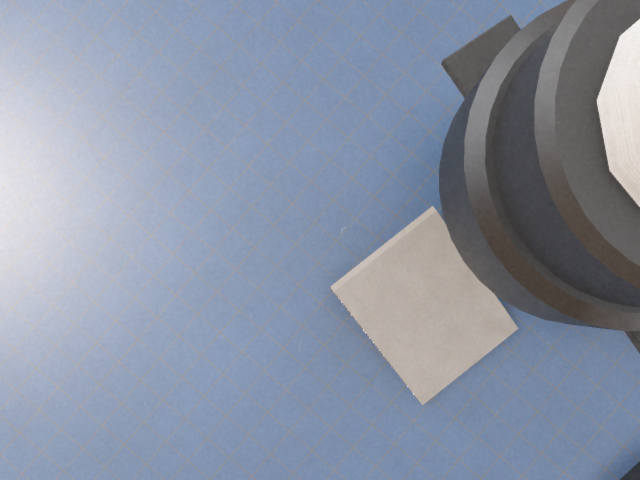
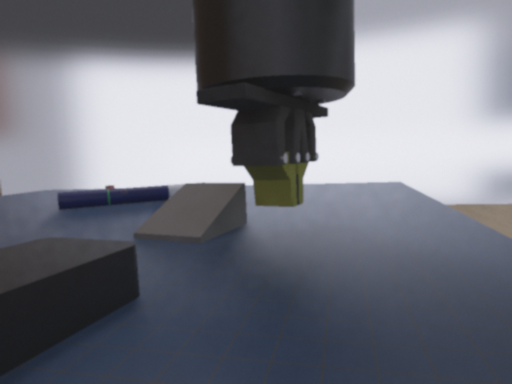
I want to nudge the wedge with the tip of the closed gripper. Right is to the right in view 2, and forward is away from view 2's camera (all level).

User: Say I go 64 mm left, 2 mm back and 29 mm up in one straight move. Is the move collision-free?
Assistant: Yes
